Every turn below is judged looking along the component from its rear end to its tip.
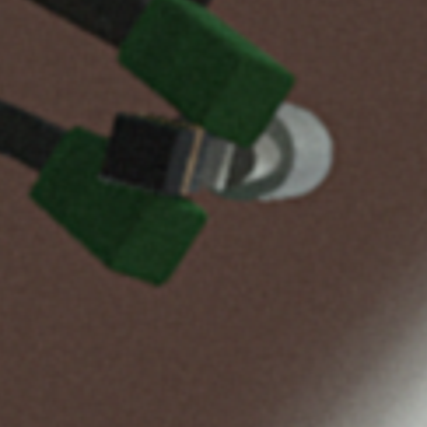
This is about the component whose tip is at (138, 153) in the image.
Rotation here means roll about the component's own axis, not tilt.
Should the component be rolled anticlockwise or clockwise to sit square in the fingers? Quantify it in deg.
anticlockwise, 18°

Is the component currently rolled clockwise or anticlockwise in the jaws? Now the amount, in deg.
clockwise, 18°

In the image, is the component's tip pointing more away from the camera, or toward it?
toward
